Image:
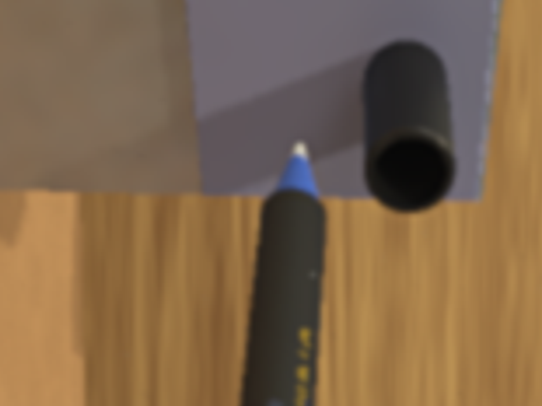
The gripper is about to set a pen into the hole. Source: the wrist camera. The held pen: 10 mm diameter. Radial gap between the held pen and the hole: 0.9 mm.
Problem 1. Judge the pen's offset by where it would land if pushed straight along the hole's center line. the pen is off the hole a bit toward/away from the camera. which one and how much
toward, 5 mm
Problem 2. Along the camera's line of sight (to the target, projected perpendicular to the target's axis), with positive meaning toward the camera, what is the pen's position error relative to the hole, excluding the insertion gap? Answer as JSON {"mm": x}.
{"mm": 5}
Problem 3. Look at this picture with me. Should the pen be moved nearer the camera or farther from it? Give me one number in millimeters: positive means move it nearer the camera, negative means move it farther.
-5 mm
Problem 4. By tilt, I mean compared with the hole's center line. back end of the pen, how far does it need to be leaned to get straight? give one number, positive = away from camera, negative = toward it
-6°
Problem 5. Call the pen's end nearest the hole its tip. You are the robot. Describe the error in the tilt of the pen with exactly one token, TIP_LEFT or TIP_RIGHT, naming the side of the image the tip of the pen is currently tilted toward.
TIP_RIGHT
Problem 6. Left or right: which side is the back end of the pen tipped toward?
Left
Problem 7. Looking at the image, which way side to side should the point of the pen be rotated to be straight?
Left
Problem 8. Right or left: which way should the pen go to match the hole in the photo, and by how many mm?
Right, 17 mm
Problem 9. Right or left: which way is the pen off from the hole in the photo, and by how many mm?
Left, 17 mm
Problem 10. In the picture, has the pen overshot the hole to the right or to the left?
It has overshot to the left.
